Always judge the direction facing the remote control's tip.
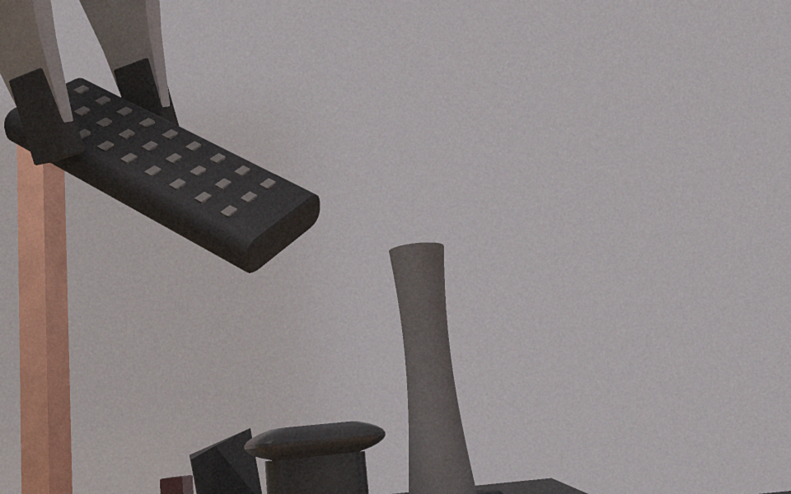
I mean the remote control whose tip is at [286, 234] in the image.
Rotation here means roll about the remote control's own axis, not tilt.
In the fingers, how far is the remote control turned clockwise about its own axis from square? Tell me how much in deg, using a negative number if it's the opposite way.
-18
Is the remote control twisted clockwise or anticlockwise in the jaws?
anticlockwise
